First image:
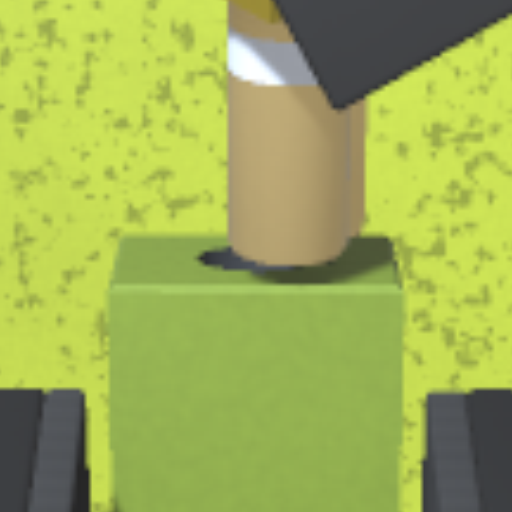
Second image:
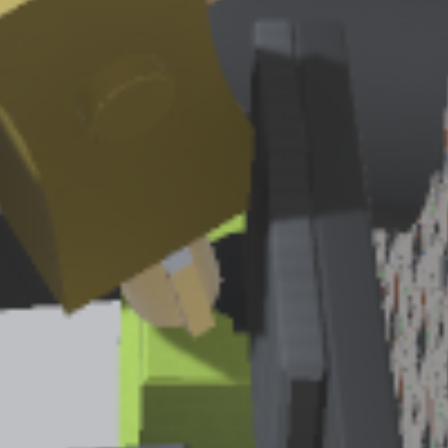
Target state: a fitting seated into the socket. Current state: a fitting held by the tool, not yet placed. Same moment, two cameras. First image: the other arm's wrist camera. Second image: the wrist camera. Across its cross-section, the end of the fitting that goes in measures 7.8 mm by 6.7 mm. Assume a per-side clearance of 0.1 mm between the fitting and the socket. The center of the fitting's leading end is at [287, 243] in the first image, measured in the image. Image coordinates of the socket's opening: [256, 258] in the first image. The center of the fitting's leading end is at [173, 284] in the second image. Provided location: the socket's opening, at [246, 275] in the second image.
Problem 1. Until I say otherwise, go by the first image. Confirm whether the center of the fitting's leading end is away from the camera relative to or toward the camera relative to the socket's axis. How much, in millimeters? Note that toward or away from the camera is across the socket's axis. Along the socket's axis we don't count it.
toward, 5.1 mm
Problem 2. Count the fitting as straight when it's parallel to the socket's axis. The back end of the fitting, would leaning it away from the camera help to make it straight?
Yes
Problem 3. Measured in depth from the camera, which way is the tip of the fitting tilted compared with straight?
Away from the camera
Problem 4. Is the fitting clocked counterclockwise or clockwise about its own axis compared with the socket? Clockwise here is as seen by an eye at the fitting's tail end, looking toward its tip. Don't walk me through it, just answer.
counterclockwise
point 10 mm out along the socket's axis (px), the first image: [256, 83]
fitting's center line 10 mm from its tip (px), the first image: [289, 69]
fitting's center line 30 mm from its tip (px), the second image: [91, 62]
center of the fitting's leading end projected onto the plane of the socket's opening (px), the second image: [172, 296]
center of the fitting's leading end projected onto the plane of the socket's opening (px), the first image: [287, 278]
